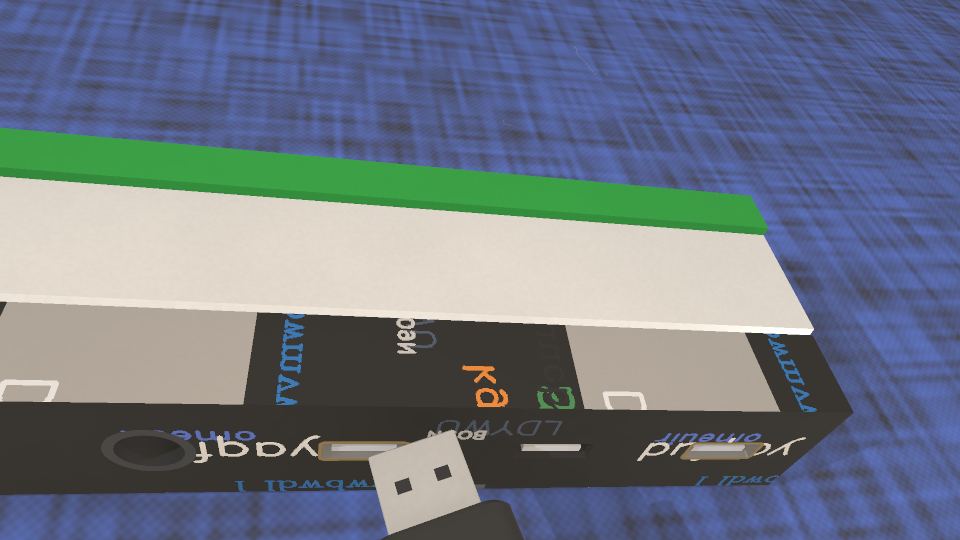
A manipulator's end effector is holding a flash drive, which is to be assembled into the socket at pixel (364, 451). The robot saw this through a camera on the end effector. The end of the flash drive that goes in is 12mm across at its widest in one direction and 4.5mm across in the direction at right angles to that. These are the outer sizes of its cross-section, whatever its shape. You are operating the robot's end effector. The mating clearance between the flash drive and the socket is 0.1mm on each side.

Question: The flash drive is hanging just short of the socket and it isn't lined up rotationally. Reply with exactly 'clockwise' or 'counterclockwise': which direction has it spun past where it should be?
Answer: counterclockwise

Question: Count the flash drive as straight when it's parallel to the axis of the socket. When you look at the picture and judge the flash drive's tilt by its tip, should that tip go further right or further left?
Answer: The tip should go further right.

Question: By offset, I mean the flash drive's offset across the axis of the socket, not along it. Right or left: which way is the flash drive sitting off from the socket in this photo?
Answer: right

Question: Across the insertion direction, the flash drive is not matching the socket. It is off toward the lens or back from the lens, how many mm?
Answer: Toward the lens, 8 mm.

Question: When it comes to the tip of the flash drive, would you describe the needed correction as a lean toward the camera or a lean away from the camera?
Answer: Toward

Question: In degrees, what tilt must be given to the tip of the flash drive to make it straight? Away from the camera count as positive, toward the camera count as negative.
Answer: -4°

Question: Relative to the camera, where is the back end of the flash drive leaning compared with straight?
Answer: Toward the camera
